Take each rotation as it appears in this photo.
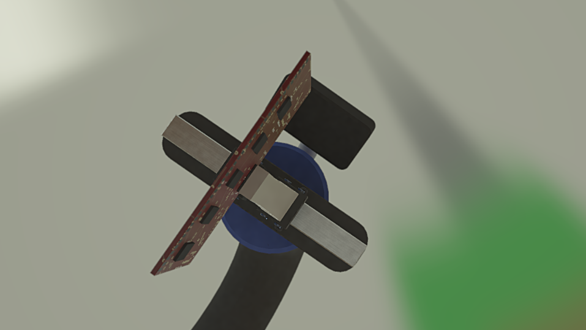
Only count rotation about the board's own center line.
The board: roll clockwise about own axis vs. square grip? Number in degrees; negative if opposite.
0
